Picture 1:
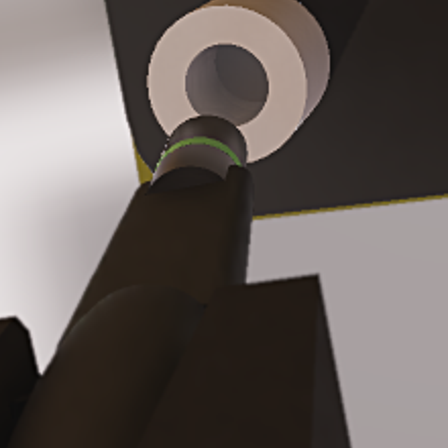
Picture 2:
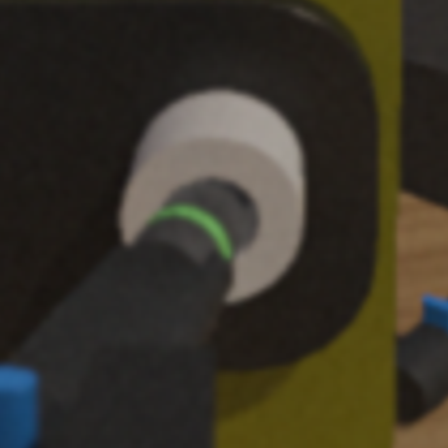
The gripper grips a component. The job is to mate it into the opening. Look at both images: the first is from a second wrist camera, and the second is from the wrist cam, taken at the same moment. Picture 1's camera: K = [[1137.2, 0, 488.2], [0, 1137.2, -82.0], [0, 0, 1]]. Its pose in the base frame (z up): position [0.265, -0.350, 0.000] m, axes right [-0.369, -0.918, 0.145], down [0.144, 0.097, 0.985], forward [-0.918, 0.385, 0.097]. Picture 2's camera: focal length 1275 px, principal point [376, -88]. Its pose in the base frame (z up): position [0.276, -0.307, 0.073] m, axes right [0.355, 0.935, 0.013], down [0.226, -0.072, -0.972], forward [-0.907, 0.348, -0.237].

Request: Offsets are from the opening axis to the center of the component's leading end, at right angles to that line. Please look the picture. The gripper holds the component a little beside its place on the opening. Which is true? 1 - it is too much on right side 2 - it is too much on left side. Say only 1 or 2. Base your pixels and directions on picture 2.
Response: 2
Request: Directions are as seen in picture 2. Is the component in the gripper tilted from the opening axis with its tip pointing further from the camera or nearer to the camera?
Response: further
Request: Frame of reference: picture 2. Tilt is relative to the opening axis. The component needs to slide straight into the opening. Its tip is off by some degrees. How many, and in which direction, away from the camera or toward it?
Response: 4 degrees, away from the camera.
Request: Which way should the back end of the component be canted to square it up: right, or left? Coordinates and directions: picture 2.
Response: It should be canted right.
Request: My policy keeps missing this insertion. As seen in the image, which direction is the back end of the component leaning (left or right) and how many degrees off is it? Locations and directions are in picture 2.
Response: Left, 12 degrees
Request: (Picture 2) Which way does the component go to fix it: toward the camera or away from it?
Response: Away from the camera, 3.9 mm.
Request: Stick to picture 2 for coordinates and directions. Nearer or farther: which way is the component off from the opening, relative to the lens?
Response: Nearer
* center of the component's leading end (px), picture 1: [207, 152]
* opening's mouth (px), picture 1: [226, 85]
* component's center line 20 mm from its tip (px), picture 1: [175, 257]
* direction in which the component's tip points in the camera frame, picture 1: [-0.13, -0.17, 0.98]
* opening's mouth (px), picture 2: [212, 221]
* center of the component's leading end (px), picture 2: [203, 223]
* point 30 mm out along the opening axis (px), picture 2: [183, 447]
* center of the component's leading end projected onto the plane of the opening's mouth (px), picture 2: [210, 178]
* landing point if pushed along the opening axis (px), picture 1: [234, 125]
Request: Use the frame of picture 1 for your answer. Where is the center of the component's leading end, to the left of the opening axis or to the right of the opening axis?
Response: right
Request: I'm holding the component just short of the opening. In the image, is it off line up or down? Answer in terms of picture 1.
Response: down
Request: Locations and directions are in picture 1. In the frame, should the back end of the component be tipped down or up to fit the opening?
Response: up
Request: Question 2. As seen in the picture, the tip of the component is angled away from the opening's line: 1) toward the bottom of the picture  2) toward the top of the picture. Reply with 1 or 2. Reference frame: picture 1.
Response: 2
